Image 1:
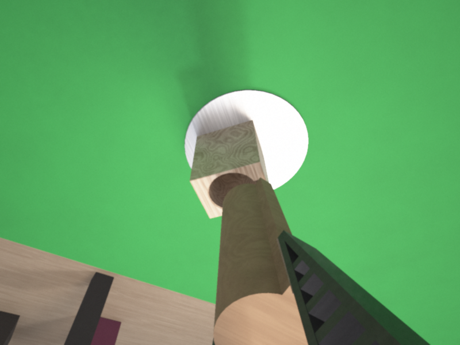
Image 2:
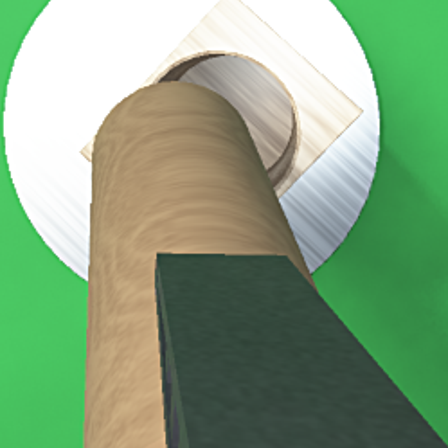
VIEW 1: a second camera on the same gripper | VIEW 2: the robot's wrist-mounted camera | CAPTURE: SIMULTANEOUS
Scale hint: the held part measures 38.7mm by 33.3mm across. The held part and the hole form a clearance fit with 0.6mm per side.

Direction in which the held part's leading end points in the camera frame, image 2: [0.00, -0.30, 0.96]
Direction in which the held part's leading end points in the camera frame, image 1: [0.00, -0.30, 0.96]

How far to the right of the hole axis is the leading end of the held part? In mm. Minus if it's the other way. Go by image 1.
9.3
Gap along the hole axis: 14.3 mm
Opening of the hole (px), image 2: (217, 132)

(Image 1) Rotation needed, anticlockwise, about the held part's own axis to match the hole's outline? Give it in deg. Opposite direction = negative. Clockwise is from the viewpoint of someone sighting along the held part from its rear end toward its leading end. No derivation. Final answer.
-40.2

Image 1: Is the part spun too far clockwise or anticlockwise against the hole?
anticlockwise
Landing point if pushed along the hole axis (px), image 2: (179, 151)
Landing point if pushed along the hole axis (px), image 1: (246, 192)
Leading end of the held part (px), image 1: (247, 207)
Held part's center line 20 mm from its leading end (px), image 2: (180, 200)
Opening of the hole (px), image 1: (233, 192)
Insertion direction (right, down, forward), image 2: [0.19, 0.00, 0.98]
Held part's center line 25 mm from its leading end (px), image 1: (249, 224)

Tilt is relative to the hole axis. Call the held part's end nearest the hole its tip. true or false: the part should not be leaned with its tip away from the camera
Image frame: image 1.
true

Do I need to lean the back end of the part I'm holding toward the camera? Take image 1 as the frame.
No.
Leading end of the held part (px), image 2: (172, 157)
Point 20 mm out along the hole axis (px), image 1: (233, 213)
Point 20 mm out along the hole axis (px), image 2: (210, 139)

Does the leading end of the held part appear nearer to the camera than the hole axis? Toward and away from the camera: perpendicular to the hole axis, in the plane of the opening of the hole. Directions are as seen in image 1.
No

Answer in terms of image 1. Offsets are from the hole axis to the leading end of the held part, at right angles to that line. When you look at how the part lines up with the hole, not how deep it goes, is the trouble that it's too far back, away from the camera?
Yes
